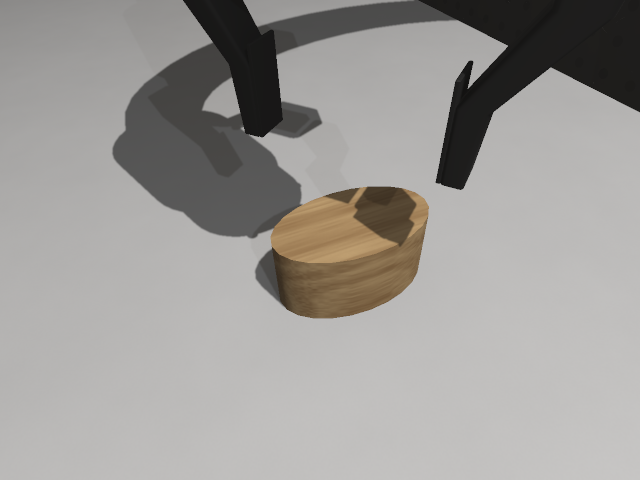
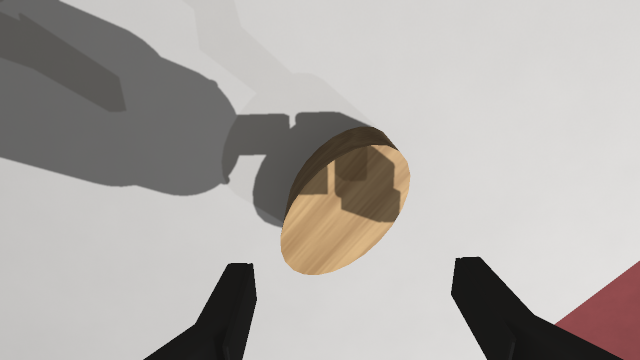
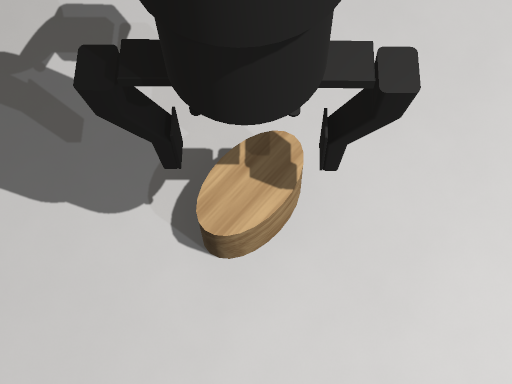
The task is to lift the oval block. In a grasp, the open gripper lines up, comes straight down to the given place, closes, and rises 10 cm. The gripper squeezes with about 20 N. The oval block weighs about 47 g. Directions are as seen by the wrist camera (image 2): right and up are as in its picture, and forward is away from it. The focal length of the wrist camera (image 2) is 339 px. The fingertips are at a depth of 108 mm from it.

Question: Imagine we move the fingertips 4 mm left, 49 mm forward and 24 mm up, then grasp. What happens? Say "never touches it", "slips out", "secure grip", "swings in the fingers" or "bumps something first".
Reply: secure grip
